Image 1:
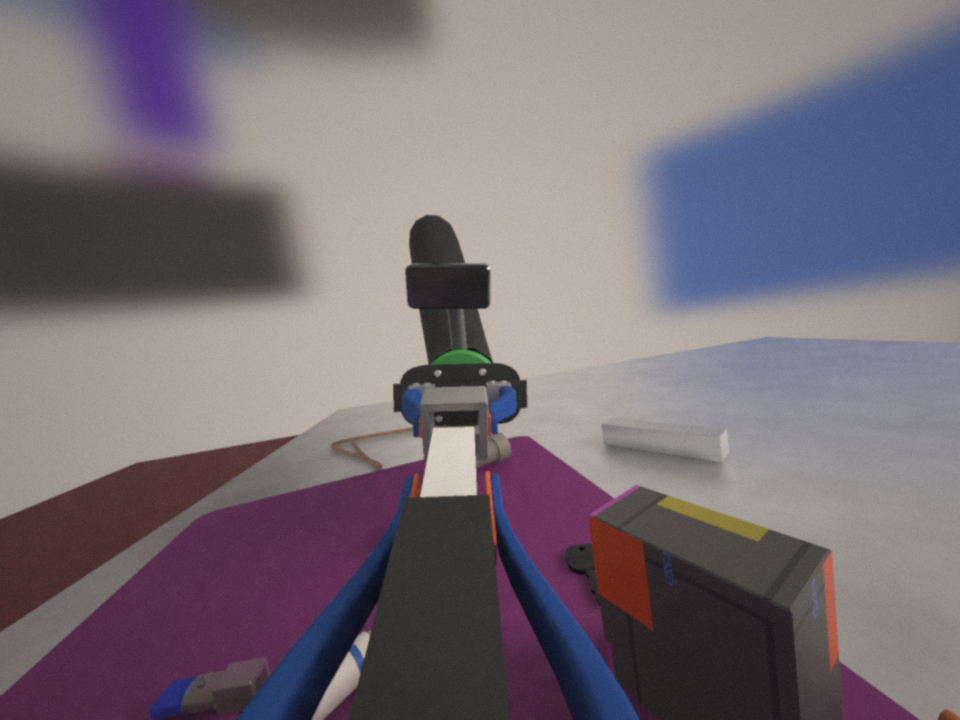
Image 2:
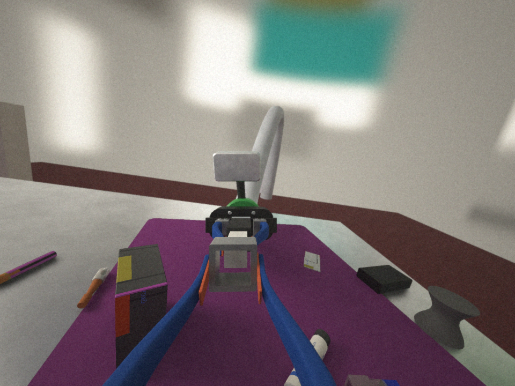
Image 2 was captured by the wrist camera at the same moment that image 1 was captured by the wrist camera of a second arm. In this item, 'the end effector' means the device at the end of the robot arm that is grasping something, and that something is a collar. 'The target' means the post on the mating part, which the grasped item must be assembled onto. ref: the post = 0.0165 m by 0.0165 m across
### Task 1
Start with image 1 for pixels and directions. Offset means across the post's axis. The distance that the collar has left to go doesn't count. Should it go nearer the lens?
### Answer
No

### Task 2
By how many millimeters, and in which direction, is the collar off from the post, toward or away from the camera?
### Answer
2 mm toward the camera

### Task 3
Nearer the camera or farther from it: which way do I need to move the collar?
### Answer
Farther from it.
